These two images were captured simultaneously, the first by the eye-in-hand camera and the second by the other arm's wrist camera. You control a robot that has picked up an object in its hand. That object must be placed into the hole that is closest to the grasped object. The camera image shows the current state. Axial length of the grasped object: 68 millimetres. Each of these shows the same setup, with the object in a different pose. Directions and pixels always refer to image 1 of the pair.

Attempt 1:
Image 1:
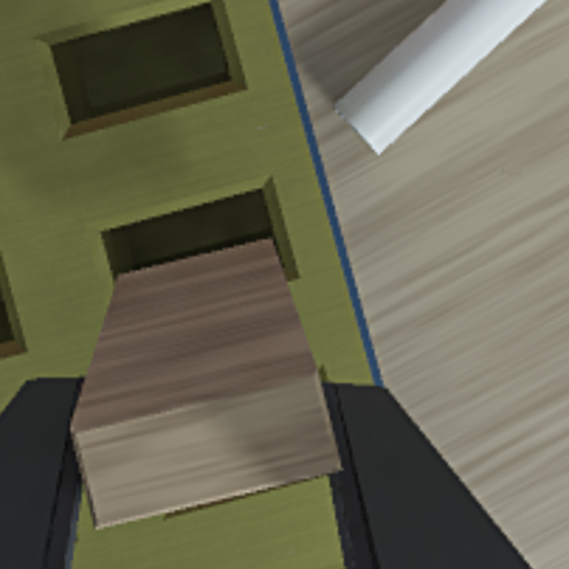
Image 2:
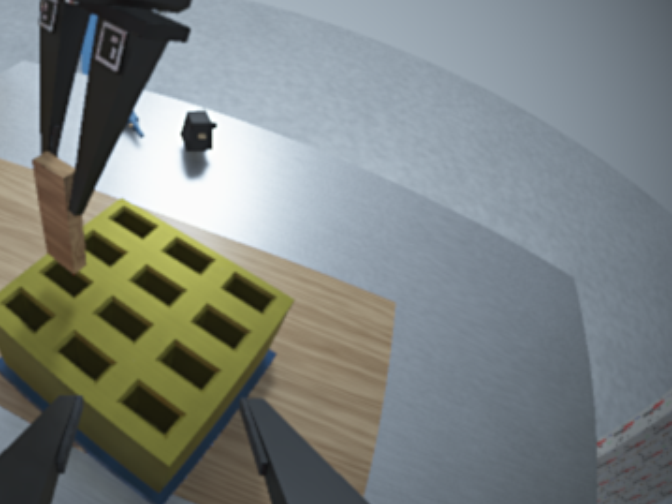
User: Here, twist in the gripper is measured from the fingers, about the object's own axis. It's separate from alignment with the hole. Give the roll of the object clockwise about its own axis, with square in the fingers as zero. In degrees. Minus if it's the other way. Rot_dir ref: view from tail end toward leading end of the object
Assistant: -14.9
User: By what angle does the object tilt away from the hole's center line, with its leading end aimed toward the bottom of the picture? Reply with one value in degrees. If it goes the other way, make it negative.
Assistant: 0.0
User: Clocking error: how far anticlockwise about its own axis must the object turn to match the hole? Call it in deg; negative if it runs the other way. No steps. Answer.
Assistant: +1.5
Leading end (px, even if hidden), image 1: (202, 287)
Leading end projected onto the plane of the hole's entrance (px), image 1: (202, 270)
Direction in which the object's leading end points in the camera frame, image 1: [0.02, 0.02, 1.00]

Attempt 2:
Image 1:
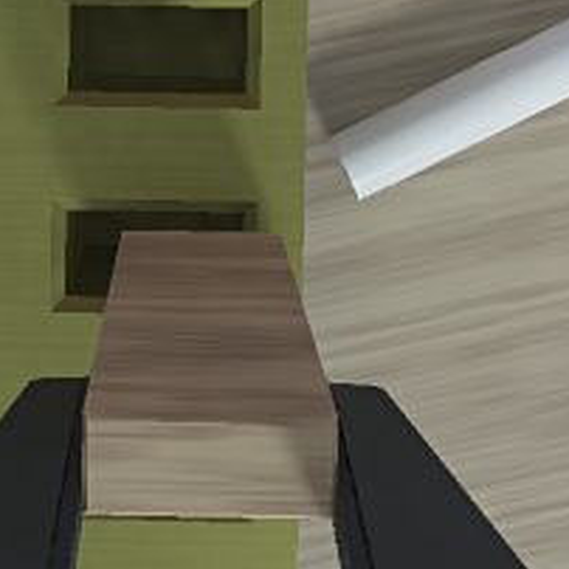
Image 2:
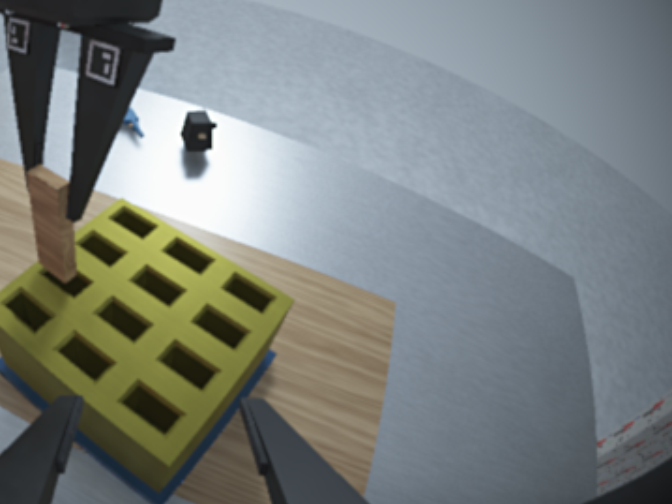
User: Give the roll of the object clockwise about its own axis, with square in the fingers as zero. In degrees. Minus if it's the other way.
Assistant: 0.0
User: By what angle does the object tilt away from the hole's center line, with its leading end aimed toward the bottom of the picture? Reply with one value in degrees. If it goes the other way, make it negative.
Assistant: -2.8
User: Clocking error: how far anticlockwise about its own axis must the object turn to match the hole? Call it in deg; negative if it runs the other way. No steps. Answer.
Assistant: 0.0
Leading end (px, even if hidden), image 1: (200, 262)
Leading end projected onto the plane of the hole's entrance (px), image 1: (200, 260)
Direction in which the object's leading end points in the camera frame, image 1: [0.01, -0.06, 1.00]
